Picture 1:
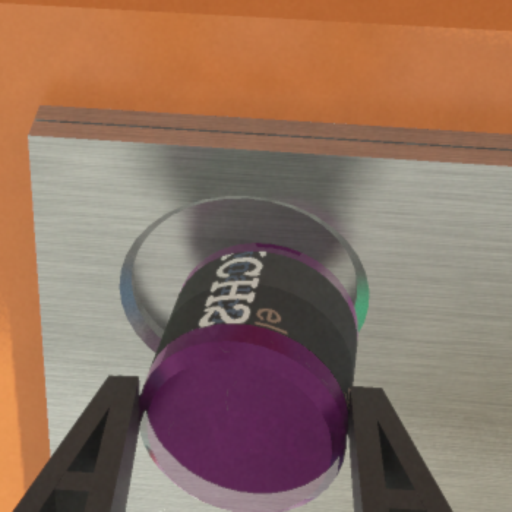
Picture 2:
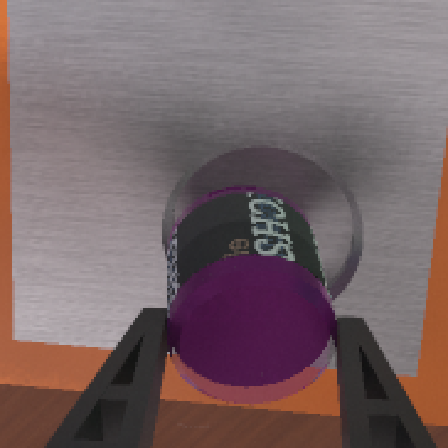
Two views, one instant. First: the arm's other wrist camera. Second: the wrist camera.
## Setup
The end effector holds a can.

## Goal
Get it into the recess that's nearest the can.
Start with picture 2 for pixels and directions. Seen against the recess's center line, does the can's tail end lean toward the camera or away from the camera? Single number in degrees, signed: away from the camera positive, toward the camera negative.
9
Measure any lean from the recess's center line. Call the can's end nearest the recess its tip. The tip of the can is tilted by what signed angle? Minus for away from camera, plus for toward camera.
+9°
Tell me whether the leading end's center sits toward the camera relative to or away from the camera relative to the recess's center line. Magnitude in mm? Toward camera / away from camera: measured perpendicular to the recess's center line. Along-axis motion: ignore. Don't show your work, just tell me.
0.0 mm
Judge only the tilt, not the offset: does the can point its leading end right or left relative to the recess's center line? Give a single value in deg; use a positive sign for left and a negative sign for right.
7
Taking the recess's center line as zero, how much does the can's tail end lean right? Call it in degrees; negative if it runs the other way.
7
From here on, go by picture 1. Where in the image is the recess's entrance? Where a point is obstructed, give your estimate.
(242, 296)
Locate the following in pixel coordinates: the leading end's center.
(267, 316)
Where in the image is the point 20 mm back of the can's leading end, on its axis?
(250, 386)
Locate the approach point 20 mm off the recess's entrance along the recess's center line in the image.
(238, 378)
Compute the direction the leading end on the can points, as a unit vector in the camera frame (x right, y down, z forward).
[0.22, -0.36, 0.91]
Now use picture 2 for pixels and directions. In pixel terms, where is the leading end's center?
(240, 243)
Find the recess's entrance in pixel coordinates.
(261, 236)
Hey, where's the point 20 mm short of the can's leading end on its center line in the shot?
(248, 302)
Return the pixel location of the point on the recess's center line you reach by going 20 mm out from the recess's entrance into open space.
(259, 279)
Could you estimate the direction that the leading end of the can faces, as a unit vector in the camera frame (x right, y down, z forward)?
[-0.03, -0.40, 0.92]
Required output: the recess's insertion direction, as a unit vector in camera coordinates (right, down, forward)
[0.10, -0.25, 0.96]
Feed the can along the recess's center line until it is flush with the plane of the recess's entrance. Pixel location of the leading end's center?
(241, 234)
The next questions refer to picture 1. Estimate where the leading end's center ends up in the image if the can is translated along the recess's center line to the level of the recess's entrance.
(268, 298)
